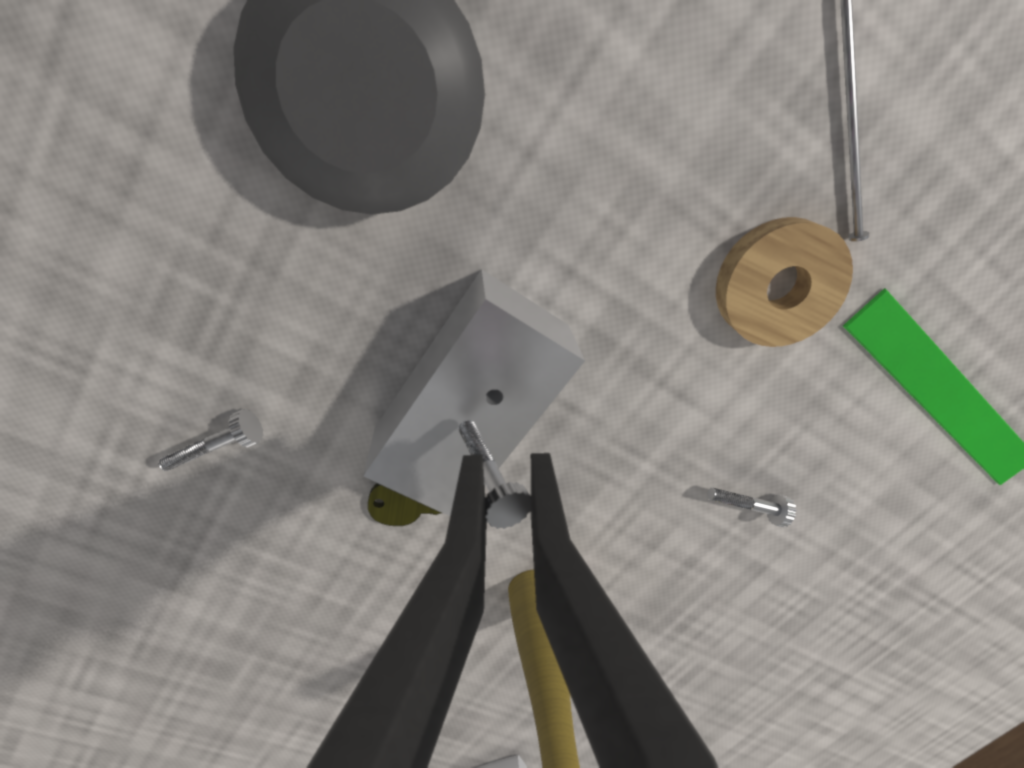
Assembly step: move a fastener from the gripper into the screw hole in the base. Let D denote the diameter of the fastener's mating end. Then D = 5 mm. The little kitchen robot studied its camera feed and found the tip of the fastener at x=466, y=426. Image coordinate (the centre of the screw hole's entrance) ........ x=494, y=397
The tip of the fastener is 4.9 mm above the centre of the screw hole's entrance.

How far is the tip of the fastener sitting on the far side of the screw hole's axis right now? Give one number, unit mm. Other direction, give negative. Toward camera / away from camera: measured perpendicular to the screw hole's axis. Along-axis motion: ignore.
6.0
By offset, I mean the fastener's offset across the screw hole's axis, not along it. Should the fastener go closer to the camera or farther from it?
Closer
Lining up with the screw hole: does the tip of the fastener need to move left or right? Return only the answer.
right
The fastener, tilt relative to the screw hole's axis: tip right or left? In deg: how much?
left, 17°
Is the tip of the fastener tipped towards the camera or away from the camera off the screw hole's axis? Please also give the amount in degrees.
towards, 8°
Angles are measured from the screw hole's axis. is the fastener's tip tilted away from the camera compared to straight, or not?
no
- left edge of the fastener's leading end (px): x=458, y=428
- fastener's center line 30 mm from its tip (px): x=504, y=501
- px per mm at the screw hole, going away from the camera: 3.1
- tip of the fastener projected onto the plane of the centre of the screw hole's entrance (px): x=466, y=417
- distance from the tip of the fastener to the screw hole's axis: 10.4 mm
